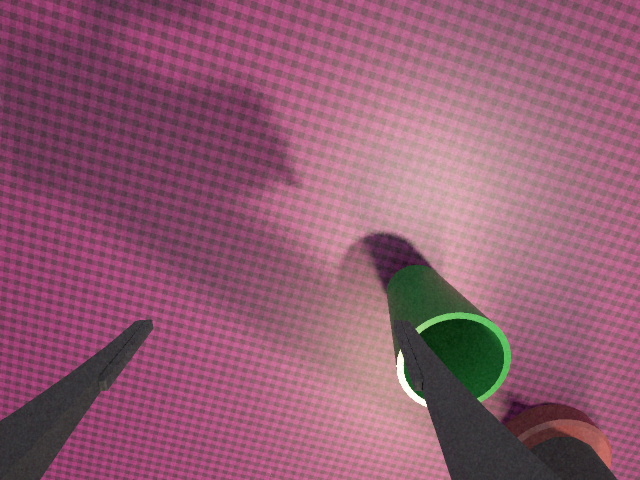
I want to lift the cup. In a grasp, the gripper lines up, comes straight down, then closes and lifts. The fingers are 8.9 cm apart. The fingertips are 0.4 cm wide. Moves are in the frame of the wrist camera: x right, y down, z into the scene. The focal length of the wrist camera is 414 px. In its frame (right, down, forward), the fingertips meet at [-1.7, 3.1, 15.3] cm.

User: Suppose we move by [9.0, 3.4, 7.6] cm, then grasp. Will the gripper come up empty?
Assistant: No.

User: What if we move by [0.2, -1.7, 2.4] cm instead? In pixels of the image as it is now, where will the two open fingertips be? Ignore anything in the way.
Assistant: [181, 272] and [389, 272]
